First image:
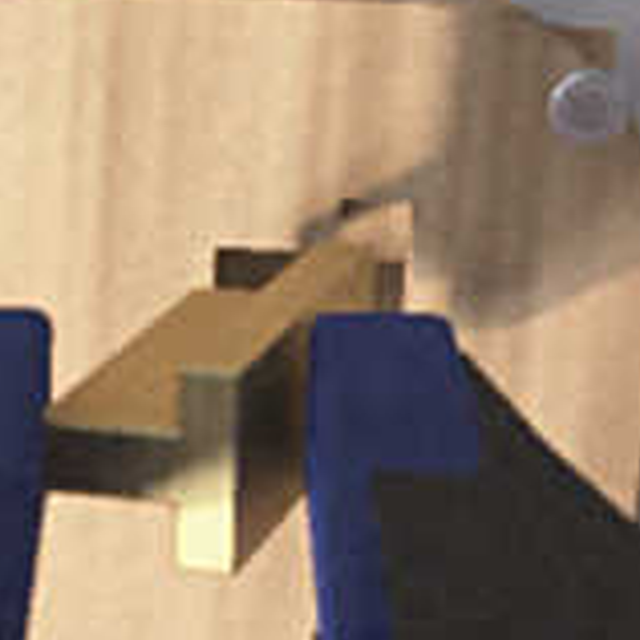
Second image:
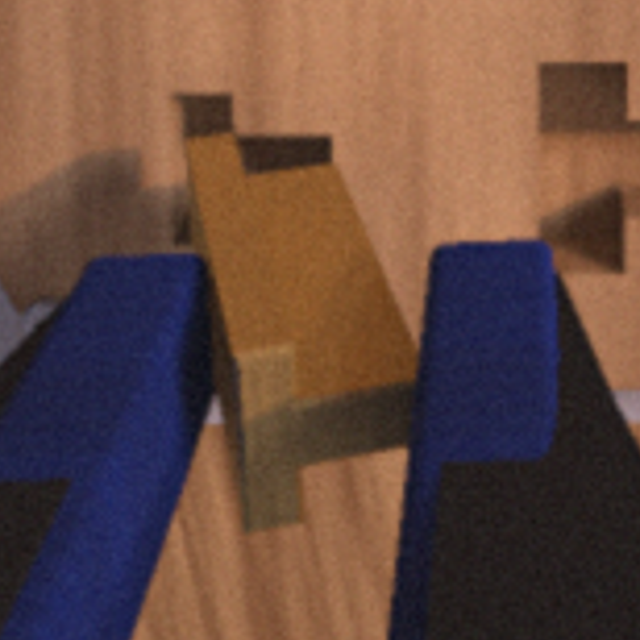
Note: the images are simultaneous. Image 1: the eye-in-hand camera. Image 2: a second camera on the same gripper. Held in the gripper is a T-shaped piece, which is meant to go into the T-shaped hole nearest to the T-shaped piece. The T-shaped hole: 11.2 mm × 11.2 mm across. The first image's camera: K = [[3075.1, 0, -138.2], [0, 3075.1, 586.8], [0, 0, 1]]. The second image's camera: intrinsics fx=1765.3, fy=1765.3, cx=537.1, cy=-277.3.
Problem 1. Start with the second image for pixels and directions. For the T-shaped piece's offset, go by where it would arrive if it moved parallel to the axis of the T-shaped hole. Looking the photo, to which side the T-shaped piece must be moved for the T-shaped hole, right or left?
Left
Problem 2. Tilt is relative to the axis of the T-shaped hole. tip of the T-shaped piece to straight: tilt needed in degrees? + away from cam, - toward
-5°
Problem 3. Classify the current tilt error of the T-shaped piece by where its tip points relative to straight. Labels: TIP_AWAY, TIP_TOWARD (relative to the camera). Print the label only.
TIP_AWAY
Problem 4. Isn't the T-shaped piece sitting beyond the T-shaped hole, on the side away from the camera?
No
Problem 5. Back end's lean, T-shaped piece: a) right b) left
a
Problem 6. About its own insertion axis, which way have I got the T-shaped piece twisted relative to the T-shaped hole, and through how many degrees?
Counterclockwise, through 2 degrees.
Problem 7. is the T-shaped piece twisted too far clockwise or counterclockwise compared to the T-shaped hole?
counterclockwise
